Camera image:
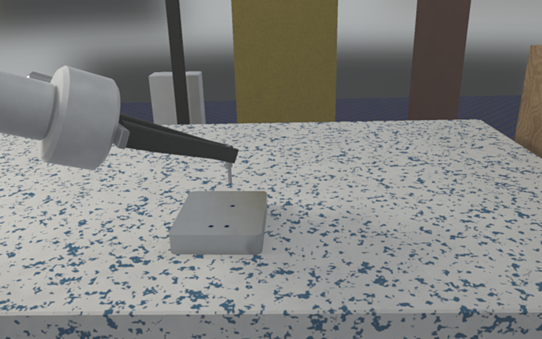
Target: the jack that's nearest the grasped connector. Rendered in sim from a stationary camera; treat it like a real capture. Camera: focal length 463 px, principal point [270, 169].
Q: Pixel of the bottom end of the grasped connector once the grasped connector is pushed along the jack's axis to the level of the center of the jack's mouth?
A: [231, 209]

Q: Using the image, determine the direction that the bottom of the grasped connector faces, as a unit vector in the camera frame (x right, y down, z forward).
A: [0.02, 0.94, 0.35]

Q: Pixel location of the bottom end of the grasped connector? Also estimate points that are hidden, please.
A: [230, 182]

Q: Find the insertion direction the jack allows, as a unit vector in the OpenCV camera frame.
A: [0.02, 0.94, 0.35]

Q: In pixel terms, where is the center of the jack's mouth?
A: [232, 205]

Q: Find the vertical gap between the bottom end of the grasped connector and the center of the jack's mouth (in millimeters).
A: 30

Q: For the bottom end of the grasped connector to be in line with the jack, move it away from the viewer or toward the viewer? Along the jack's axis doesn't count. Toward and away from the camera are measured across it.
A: Away

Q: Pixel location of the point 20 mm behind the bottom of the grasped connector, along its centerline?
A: [229, 164]
